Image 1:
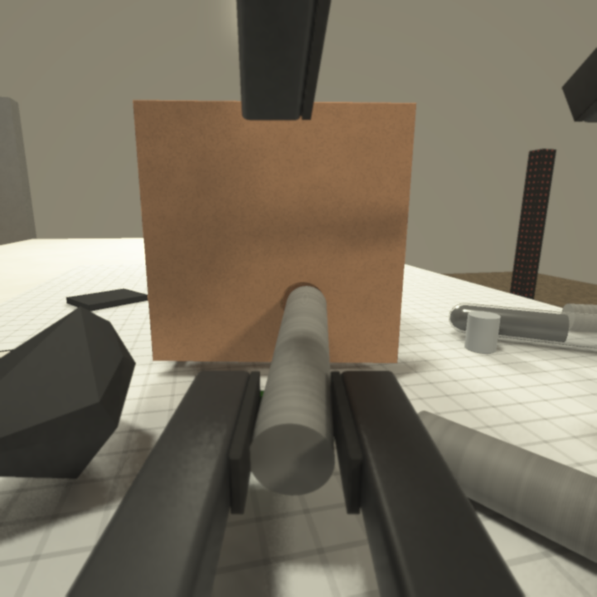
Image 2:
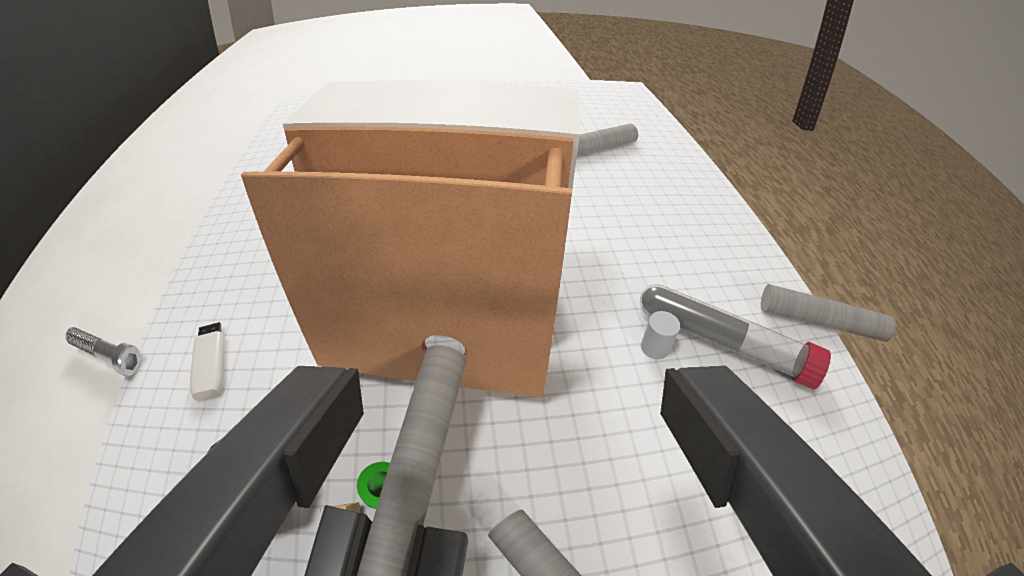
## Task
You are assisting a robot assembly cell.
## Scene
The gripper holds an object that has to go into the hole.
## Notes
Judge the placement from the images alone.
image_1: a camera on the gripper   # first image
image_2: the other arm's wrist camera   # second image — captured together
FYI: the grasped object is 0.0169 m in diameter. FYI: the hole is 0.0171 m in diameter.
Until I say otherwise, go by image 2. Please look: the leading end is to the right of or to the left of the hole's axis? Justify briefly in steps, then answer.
Leading end at (446, 356), hole at (444, 350)
Gap along the axis ≈ 3.1 mm
Pushed straight in, it lands at (447, 350)
Its miss has a component of 3.8 px to the right
Scale that way ≈ 2.47 px/mm
Offset = 3.8 / 2.47 = 1.5 mm
=> right
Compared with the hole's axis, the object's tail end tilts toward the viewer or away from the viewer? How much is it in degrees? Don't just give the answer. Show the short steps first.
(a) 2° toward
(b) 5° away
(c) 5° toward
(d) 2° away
Leading end at (446, 356)
50 mm back along its center line: (411, 473)
If it were straight, that would be at (417, 471)
The difference has a component of 4.5 px away from the viewer
At about 0.98 px/mm, that's 4.5 / 0.98 = 4.6 mm
Its tail end leans asin(4.6 / 50) = 5° that way, so its leading end points toward the viewer
=> b
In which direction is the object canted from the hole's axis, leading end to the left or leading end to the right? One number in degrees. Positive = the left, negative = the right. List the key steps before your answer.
Leading end at (446, 356)
50 mm back along its center line: (411, 473)
If it were straight, that would be at (417, 471)
The difference has a component of 5.2 px to the left
At about 2.89 px/mm, that's 5.2 / 2.89 = 1.8 mm
Its tail end leans asin(1.8 / 50) = 2° that way, so its leading end points to the right
=> -2
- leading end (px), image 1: (306, 305)
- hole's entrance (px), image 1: (302, 303)
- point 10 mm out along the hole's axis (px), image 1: (302, 309)
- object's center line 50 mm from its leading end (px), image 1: (301, 358)
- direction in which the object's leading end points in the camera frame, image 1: [0.06, -0.31, 0.95]
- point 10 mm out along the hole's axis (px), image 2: (438, 370)
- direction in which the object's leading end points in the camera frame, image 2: [0.17, -0.75, 0.64]
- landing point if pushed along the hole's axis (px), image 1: (306, 303)
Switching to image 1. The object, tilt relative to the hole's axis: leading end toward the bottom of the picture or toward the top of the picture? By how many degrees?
up, 5°
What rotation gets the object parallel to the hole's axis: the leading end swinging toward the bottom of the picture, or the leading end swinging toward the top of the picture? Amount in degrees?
down, 5°
